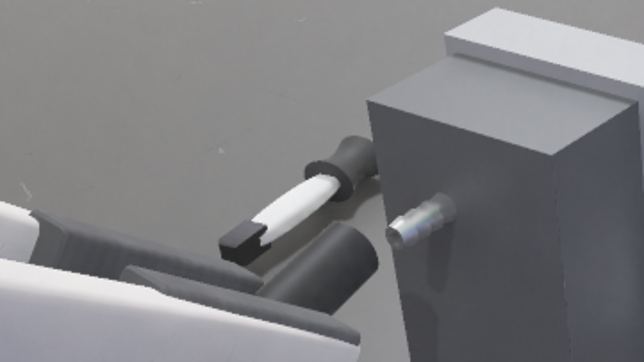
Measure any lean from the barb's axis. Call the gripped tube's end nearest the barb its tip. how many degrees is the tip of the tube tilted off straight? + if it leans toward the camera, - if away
-3°
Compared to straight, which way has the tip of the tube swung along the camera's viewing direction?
Away from the camera
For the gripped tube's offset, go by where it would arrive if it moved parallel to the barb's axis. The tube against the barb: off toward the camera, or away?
away
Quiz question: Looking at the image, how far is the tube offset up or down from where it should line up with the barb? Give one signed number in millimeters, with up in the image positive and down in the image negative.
+2 mm
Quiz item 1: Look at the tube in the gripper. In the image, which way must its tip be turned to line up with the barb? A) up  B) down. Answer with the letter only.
B
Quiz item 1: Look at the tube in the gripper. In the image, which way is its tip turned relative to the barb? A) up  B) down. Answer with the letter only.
A
